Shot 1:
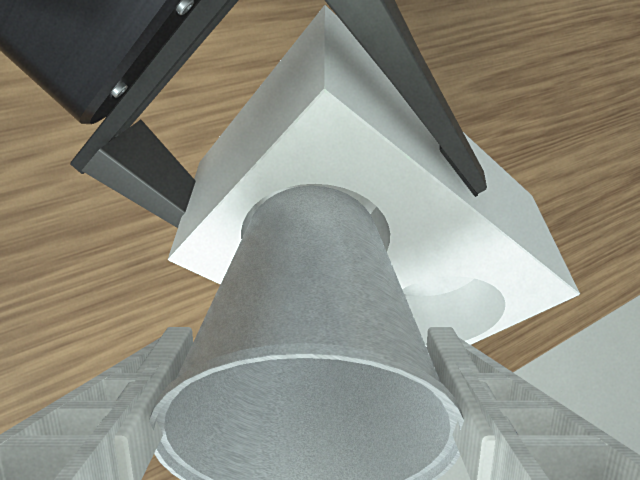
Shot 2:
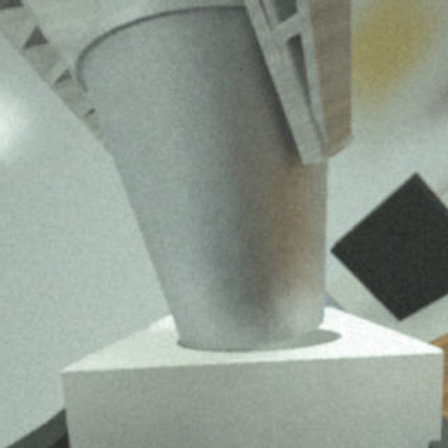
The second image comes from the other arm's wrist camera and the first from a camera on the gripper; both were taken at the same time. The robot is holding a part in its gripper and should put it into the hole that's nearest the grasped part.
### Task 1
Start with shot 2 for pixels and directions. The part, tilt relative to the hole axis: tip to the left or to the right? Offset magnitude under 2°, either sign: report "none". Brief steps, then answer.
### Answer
Tip at (253, 328)
50 mm back along its center line: (222, 137)
If it were straight, that would be at (245, 140)
The difference has a component of 22.1 px to the left
At about 3.9 px/mm, that's 22.1 / 3.9 = 5.7 mm
Its tail end leans asin(5.7 / 50) = 7° that way, so its tip points to the right
So: Right
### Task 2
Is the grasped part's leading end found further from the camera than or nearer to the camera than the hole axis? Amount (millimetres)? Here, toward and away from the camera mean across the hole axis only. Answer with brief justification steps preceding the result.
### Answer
Shot 2: tip at (253, 328), hole at (260, 336)
Shot 1: tip at (312, 241), hole at (315, 241)
Let g be the gap along the axis, d the offset away from shot 2's camera, and s the offset to the right in shot 2
s ≈ -1.9 mm
In shot 2 it looks 2.5 mm out along the axis: 0.99 g + 0.15 d = 2.5
In shot 1 it looks -1.0 mm across the axis (right is positive): 0.77 d - 0.64 s = -1.0
Solving: g = 3.0 mm, d = -2.9 mm
So: Nearer, 2.9 mm
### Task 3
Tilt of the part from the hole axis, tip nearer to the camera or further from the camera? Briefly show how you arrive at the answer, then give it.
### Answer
If it were straight, the part would be seen about 83° from end-on
It's seen about 78° from end-on
Its tail end leans 83 - 78 = 5° nearer to the camera, so its tip points further from the camera
So: Further
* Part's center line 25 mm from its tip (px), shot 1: (310, 299)
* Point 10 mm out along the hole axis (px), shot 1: (315, 265)
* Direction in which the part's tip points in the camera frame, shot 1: [0.00, -0.62, 0.78]
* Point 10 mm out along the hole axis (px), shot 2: (259, 302)
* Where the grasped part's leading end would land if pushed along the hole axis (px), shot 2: (254, 338)
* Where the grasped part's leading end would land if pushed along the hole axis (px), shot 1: (312, 234)
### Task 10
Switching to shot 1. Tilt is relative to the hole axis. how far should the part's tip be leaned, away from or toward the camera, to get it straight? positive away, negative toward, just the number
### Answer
-8°
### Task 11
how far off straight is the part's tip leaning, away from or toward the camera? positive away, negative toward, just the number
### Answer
+8°
